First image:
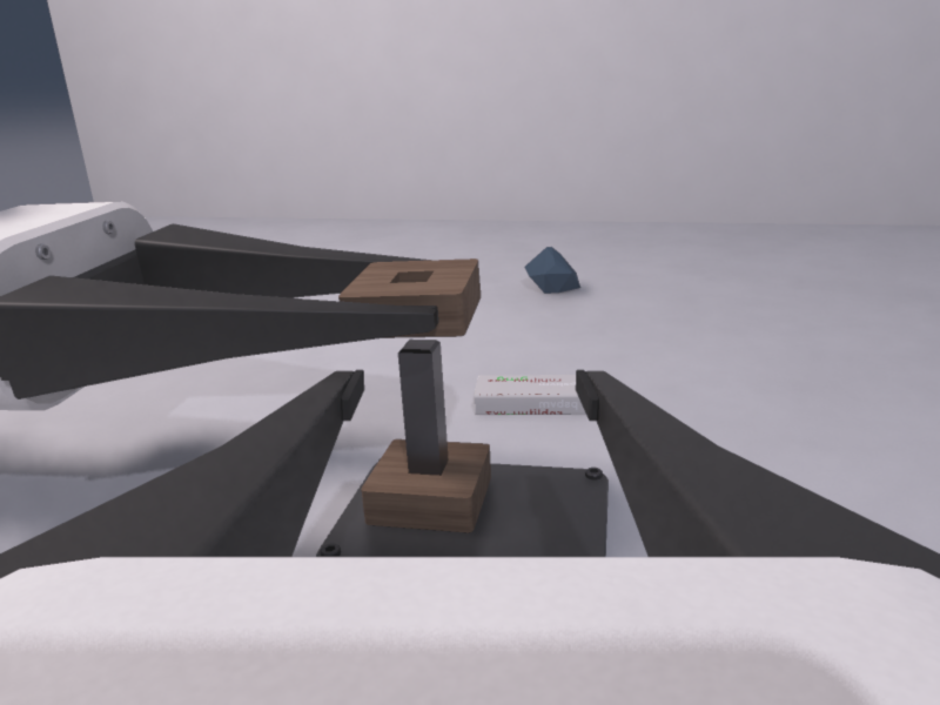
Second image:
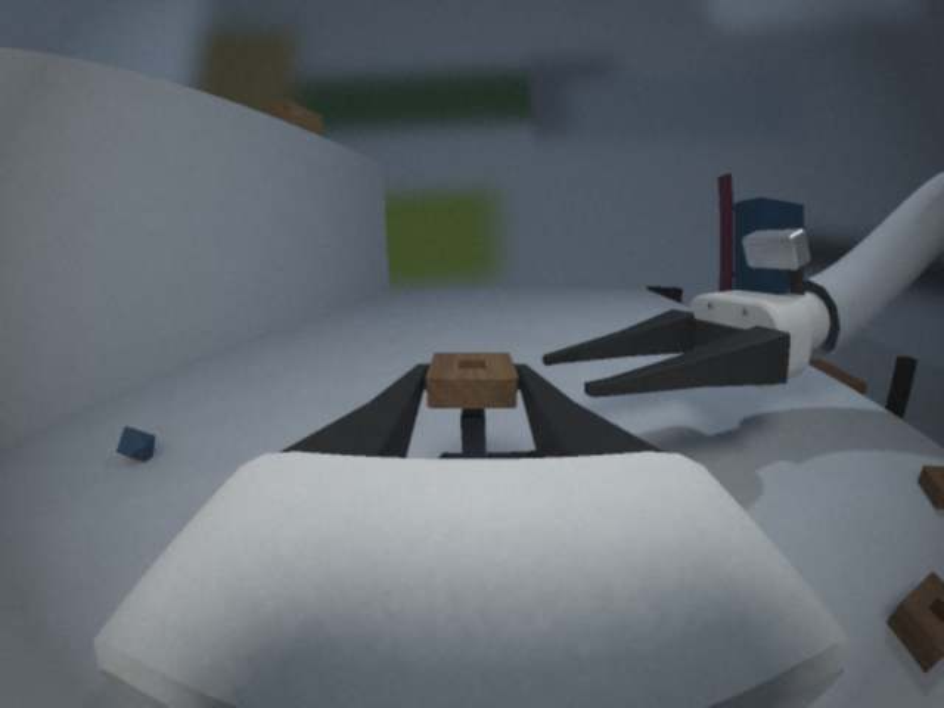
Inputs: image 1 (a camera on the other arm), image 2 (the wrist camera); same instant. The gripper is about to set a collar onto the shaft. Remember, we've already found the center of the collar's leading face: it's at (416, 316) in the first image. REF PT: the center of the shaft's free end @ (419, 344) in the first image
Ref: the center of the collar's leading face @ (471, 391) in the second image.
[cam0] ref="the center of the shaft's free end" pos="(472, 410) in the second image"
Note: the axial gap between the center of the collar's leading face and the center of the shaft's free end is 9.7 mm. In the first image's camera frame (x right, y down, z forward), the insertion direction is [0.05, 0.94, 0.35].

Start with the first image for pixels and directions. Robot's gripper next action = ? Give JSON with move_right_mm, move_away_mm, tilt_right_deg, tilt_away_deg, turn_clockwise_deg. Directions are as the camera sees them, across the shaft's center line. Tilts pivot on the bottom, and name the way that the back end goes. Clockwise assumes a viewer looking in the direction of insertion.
{"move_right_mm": 0.1, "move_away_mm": 0.0, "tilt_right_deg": 2, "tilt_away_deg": 2, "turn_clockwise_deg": 3}

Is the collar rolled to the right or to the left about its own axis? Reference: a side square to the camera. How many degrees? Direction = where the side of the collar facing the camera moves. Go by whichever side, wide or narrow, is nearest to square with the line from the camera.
Left, 15°
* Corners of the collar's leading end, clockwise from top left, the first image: (376, 299), (482, 296), (465, 337), (343, 339)
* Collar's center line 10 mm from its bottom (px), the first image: (413, 287)
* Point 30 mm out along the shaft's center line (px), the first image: (412, 255)
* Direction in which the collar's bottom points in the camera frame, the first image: [0.08, 0.92, 0.38]
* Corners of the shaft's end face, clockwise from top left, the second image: (463, 406), (483, 406), (482, 414), (462, 414)
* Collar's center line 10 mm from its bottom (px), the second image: (472, 371)
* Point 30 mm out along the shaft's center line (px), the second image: (469, 349)
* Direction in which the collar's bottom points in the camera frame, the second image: [0.00, 0.96, 0.29]
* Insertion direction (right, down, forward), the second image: [0.04, 0.96, 0.26]
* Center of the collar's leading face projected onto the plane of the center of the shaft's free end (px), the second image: (472, 410)
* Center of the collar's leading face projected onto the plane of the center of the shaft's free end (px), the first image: (419, 344)
